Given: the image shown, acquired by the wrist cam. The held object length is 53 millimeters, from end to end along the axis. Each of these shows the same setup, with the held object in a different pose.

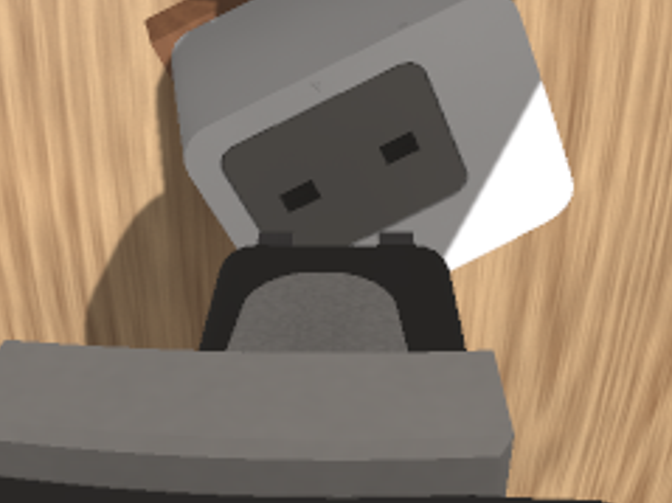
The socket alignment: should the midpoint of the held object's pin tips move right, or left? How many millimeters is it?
right, 7.4 mm
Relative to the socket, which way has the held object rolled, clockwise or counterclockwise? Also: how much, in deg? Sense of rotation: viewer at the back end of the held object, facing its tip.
clockwise, 23.4 degrees
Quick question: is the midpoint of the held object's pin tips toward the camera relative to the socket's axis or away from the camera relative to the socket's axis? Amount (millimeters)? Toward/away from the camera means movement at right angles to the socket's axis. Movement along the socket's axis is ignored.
away, 2.3 mm
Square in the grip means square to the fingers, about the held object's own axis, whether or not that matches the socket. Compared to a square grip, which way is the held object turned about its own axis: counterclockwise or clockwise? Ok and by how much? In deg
0.0 degrees
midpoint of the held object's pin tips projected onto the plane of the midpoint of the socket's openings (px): (319, 195)
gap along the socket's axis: 15.2 mm

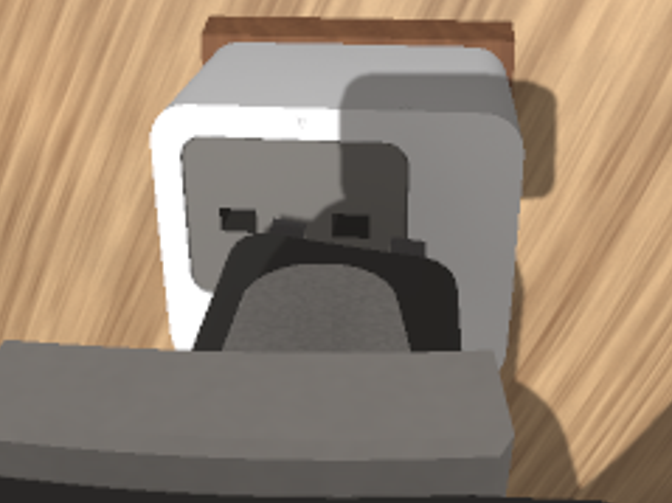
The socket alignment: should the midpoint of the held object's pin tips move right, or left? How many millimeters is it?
left, 10.6 mm
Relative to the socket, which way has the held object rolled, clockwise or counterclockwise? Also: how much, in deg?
clockwise, 8.1 degrees
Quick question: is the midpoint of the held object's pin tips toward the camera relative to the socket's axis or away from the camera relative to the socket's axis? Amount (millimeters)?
toward, 3.3 mm
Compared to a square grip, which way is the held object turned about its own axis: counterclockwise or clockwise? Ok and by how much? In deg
clockwise, 8.1 degrees
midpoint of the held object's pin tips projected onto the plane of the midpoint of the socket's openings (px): (351, 223)
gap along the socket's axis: 5.8 mm

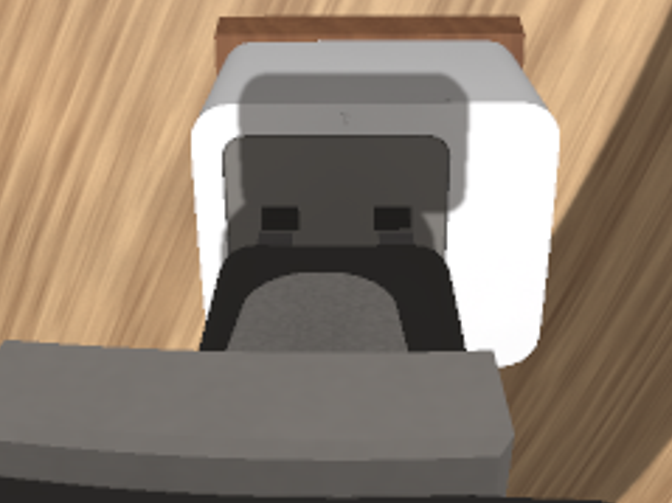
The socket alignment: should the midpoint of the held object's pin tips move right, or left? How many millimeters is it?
0.0 mm
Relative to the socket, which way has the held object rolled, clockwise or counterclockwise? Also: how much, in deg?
0.0 degrees
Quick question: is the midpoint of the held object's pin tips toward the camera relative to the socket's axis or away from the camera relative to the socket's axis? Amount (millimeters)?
0.0 mm
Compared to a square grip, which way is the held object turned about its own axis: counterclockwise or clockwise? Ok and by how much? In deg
0.0 degrees
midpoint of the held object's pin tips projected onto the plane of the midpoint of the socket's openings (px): (336, 218)
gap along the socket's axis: 9.0 mm

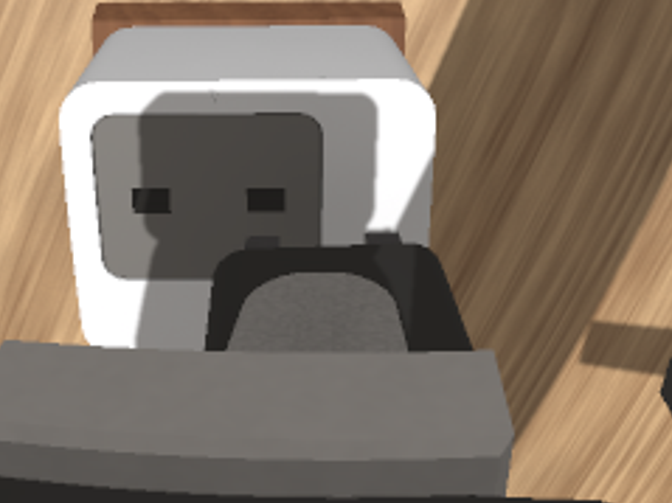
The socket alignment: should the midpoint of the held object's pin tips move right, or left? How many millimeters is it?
left, 21.2 mm
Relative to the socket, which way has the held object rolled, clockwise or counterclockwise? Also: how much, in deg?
counterclockwise, 1.5 degrees
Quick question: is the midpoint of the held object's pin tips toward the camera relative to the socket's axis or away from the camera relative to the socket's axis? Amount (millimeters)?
away, 6.0 mm
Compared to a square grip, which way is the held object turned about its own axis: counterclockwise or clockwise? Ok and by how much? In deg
0.0 degrees
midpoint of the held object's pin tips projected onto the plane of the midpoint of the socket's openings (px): (319, 225)
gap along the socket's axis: 7.2 mm

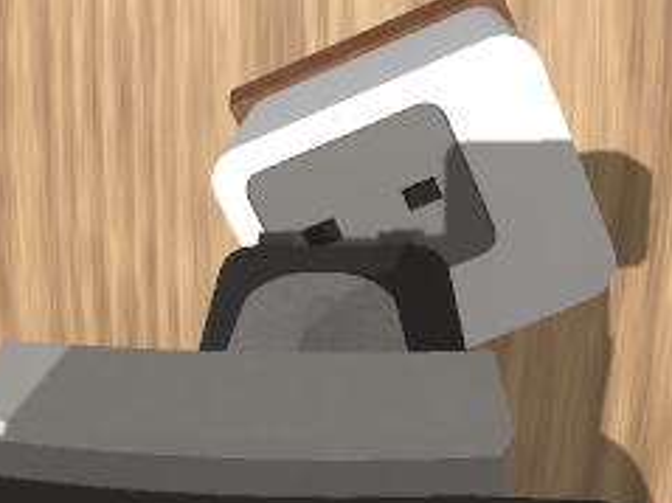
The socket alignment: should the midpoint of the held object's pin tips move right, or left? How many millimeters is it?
right, 6.4 mm
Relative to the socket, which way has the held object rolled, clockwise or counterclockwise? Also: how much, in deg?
clockwise, 24.3 degrees
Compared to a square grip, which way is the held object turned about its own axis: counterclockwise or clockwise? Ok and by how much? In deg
0.0 degrees
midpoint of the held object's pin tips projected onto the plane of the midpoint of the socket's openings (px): (340, 211)
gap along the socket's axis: 15.2 mm

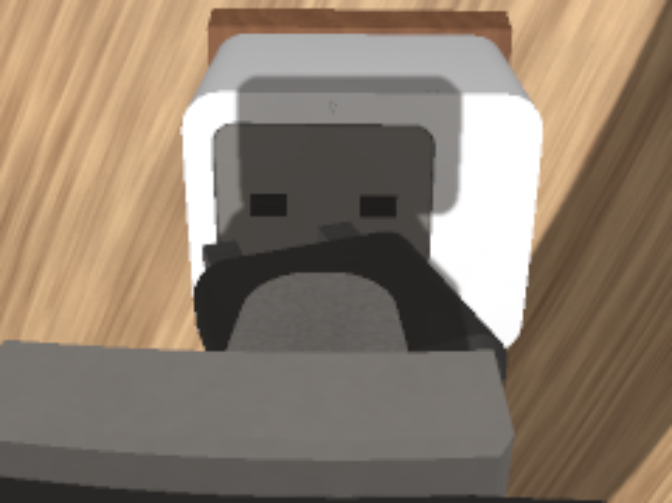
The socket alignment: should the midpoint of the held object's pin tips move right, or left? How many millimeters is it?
right, 8.1 mm
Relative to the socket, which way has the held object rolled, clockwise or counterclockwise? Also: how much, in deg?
counterclockwise, 0.9 degrees
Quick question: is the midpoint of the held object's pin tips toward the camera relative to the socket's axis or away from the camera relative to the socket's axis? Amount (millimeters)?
away, 1.3 mm
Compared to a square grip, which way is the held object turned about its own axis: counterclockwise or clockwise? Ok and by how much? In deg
counterclockwise, 0.1 degrees
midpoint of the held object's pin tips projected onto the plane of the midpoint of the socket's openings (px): (282, 207)
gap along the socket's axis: 14.5 mm

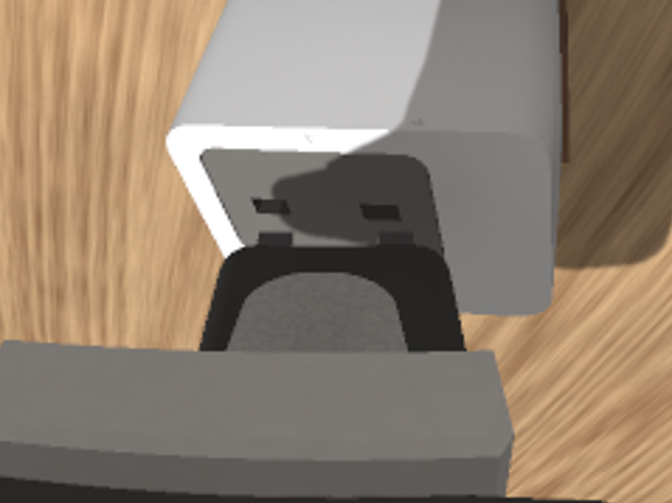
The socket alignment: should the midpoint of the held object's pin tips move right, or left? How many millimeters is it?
left, 3.5 mm
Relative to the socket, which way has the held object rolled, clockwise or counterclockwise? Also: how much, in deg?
clockwise, 8.1 degrees
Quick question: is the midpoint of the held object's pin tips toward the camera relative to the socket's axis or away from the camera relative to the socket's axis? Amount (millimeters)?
toward, 1.4 mm
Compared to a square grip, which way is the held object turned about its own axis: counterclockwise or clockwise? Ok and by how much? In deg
0.0 degrees
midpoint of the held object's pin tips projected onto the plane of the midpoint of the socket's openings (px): (343, 210)
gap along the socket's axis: 6.9 mm

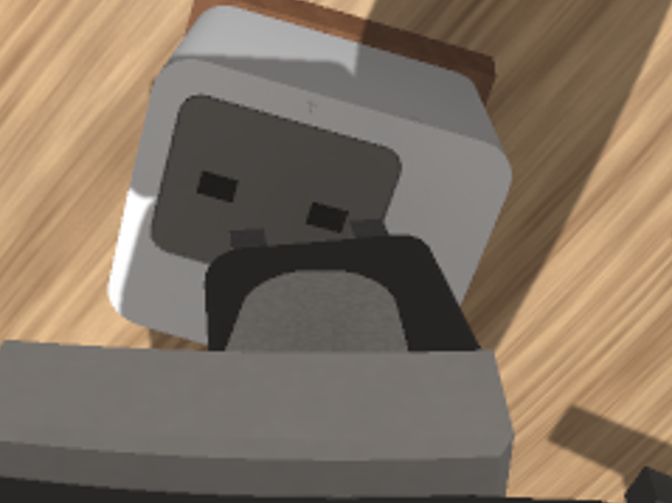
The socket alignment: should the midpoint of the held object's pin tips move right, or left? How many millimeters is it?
left, 7.2 mm
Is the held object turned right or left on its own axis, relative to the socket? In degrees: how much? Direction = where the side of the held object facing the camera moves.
left, 17.3 degrees
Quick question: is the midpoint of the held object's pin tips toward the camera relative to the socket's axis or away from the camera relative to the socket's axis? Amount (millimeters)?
away, 1.2 mm
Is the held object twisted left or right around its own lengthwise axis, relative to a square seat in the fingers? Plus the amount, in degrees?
left, 0.2 degrees
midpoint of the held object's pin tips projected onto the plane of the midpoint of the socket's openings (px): (308, 213)
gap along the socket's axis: 8.2 mm
